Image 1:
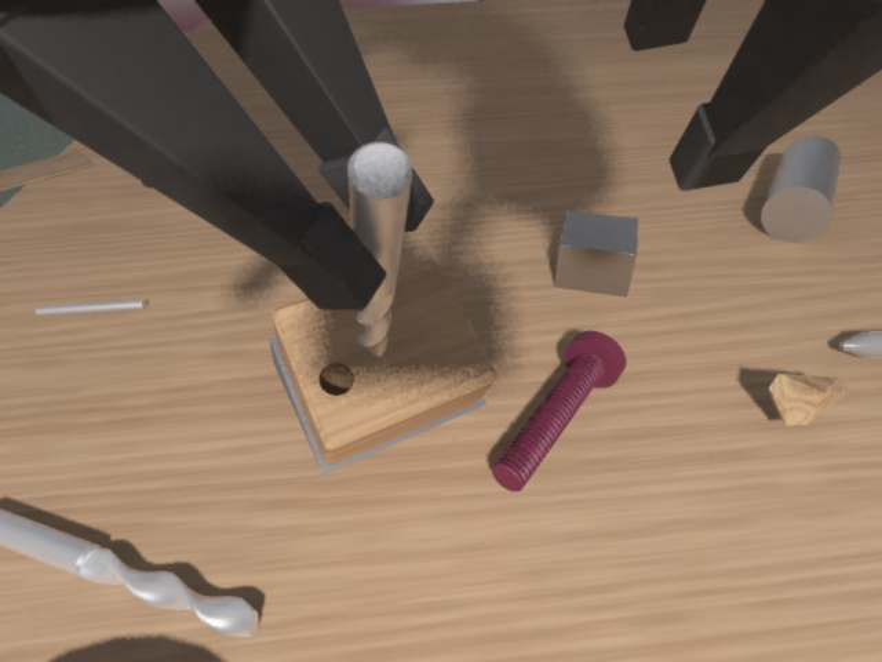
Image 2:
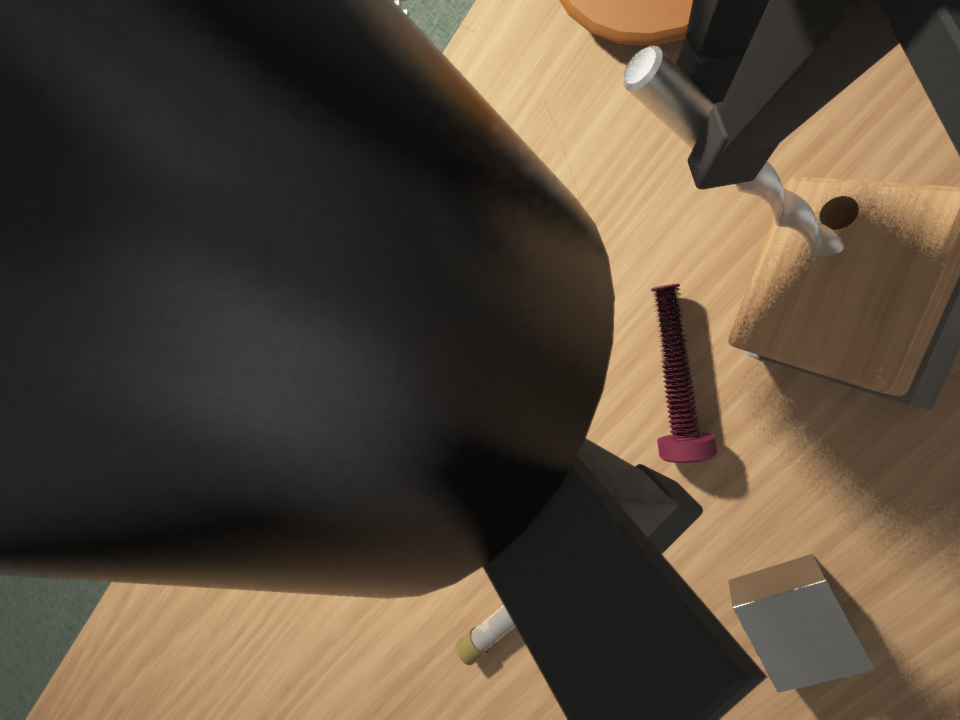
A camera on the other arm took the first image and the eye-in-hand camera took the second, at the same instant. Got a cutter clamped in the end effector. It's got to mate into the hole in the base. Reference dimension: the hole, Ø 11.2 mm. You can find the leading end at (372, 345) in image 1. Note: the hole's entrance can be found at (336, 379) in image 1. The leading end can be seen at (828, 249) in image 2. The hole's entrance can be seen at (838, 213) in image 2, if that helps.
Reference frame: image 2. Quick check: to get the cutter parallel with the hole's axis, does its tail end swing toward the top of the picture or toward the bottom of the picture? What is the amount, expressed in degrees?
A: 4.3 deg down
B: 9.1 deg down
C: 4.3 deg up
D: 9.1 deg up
B

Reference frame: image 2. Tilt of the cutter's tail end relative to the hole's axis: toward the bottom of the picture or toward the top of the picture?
up

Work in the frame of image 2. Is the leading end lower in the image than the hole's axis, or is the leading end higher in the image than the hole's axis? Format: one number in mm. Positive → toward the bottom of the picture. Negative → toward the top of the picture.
14.0

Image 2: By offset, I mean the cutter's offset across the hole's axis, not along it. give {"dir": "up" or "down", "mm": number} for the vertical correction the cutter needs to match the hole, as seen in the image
{"dir": "up", "mm": 14.0}
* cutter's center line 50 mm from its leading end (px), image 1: (374, 292)
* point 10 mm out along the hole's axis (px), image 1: (337, 368)
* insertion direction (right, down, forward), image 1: [-0.19, 0.41, 0.89]
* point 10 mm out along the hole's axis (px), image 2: (829, 204)
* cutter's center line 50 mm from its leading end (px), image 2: (757, 180)
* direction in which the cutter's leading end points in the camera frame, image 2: [0.76, 0.24, 0.60]
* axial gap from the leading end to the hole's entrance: 8.0 mm
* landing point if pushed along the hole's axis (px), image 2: (835, 255)
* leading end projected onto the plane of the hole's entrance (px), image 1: (370, 354)

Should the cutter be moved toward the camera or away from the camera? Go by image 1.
toward the camera

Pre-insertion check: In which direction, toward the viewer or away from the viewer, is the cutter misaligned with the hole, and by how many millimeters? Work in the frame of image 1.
Away from the viewer, 10.2 mm
